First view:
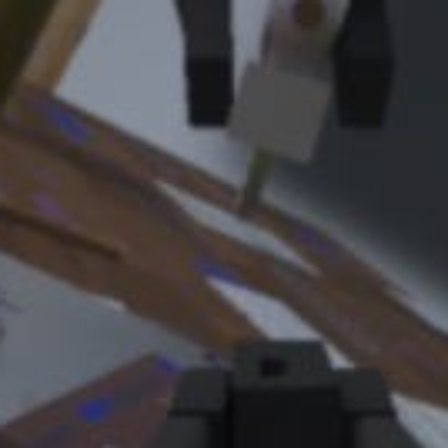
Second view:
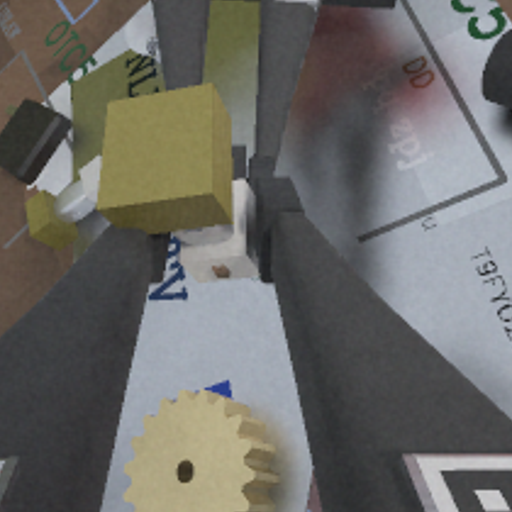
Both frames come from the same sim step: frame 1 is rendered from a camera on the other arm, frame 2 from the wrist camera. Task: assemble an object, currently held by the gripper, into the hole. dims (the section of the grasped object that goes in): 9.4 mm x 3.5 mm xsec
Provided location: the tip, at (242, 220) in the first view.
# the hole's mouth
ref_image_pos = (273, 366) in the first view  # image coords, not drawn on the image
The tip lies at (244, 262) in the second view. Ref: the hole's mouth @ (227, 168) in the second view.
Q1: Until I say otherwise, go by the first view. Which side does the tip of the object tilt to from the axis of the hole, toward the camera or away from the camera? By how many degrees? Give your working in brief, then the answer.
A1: If it were straight, the object would be seen about 82° from end-on
It's seen about 83° from end-on
Its tail end leans 83 - 82 = 1° away from the camera, so its tip points toward the camera
=> Toward, 1°
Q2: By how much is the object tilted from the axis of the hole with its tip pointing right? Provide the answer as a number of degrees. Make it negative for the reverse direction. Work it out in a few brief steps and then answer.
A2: Tip at (242, 220)
30 mm back along its center line: (290, 61)
If it were straight, that would be at (240, 53)
The difference has a component of 49.9 px right
At about 5.59 px/mm, that's 49.9 / 5.59 = 8.9 mm
Its tail end leans asin(8.9 / 30) = 17° that way, so its tip points left
=> -17
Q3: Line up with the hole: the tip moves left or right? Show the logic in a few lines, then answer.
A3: Tip at (242, 220), hole at (273, 366)
Gap along the axis ≈ 16.5 mm
Pushed straight in, it lands at (243, 306)
Its miss has a component of 29.5 px left
Scale that way ≈ 5.86 px/mm
Offset = 29.5 / 5.86 = 5.0 mm
=> Right
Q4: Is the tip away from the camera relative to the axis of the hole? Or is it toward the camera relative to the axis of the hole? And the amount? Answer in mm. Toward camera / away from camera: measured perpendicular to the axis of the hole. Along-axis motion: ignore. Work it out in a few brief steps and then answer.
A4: The first view: tip at (242, 220), hole at (273, 366)
The second view: tip at (244, 262), hole at (227, 168)
Let g be the gap along the axis, d the offset away from the first view's camera, and s the offset to the right in the first view
s ≈ -5.0 mm
In the first view it looks 27.2 mm out along the axis: 0.95 g + 0.31 d + 0.01 s = 27.2
In the second view it looks -23.9 mm out along the axis: 0.49 g - 0.87 d - 0.01 s = -23.9
Solving: g = 16.6 mm, d = 36.9 mm
=> Away, 36.9 mm
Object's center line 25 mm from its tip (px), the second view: (216, 224)
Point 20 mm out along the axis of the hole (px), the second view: (228, 134)
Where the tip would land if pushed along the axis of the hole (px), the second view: (241, 283)
